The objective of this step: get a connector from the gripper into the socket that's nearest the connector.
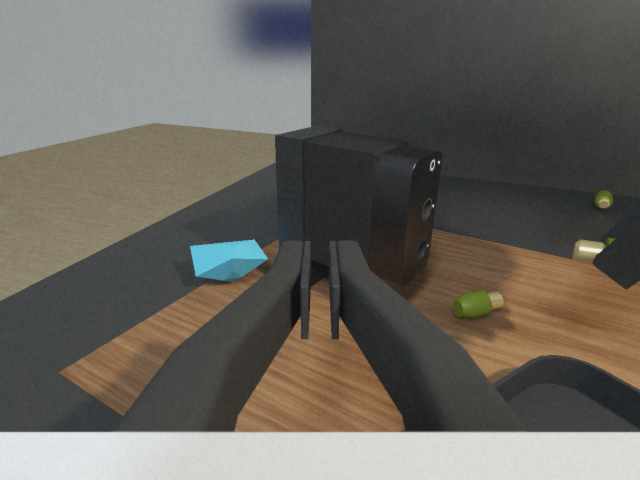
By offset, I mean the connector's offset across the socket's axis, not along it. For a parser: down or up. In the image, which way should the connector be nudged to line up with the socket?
up

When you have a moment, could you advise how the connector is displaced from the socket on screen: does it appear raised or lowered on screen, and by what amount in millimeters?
Lowered, 2.4 mm

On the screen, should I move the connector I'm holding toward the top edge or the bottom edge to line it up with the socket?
top

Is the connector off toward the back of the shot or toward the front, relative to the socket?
Toward the back

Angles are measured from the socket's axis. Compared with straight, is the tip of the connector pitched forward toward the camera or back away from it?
The tip is pitched forward toward the camera.

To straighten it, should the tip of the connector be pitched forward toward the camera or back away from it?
The tip should be pitched back away from the camera.

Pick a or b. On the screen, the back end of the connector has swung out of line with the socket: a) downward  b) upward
b
